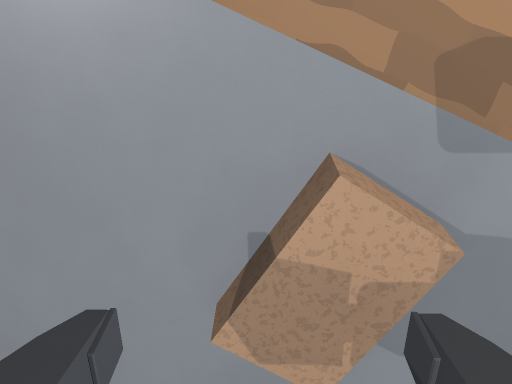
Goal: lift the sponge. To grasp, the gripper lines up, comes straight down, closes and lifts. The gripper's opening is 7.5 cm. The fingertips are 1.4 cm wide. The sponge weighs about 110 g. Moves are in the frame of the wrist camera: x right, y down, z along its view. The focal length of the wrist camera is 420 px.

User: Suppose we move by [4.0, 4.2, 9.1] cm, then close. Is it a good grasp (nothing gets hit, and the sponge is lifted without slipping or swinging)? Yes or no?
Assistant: No

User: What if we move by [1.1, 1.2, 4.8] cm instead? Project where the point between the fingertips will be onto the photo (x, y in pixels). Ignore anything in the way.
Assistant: [288, 320]

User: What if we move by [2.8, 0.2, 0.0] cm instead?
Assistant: [368, 338]

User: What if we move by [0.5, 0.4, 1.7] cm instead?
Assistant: [278, 325]

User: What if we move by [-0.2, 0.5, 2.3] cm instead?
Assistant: [255, 323]
